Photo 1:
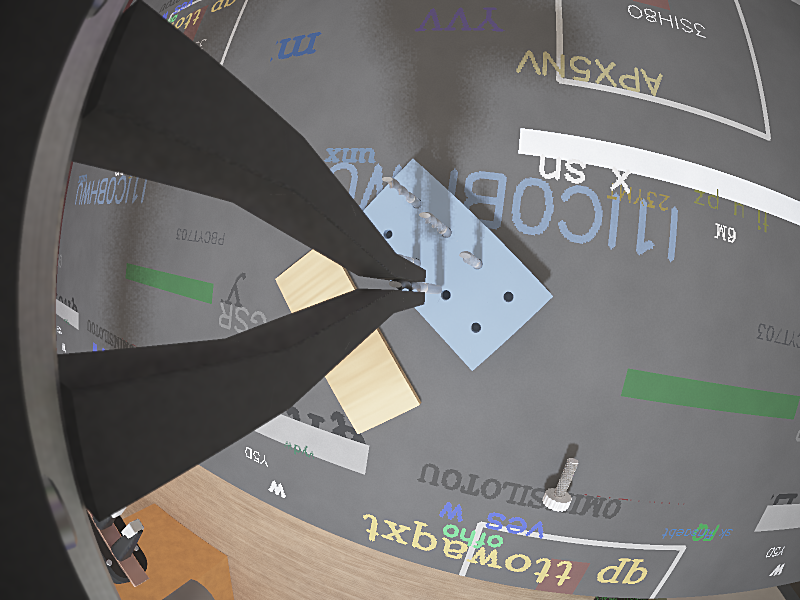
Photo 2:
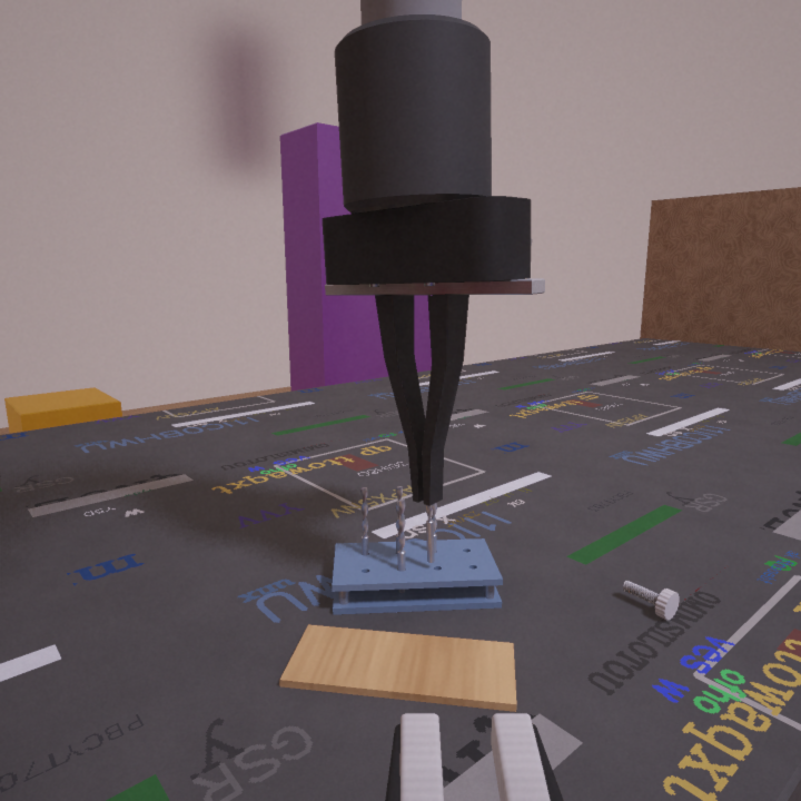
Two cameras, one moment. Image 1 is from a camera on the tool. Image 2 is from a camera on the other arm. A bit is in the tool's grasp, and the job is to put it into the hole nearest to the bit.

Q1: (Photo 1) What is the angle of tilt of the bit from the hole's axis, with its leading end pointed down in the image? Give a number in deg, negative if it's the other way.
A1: +2
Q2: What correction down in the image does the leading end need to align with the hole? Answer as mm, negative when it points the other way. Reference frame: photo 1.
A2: +2.3
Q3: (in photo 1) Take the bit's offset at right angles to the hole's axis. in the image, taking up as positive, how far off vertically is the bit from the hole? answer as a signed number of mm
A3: +2.3 mm
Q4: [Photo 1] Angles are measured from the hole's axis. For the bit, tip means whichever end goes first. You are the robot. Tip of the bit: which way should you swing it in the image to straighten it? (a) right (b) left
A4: b
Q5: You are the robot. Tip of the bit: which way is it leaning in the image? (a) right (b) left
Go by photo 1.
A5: a
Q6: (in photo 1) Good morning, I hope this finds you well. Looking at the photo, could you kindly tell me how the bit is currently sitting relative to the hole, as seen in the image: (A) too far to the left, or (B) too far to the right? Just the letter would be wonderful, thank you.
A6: A
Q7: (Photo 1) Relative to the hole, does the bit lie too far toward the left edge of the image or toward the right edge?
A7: It lies too far toward the left edge.
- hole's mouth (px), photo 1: (445, 294)
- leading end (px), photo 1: (437, 289)
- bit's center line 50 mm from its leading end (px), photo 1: (397, 284)
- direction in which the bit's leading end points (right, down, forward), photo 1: [0.33, 0.00, 0.94]
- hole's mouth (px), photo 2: (437, 568)
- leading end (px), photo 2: (431, 561)
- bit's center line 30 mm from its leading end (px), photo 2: (429, 508)
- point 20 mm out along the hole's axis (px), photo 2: (437, 533)
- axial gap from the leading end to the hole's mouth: 4.0 mm
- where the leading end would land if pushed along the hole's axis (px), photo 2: (431, 568)
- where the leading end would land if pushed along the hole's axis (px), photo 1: (439, 289)
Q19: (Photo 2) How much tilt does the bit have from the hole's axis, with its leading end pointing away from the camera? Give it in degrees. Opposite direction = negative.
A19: 0
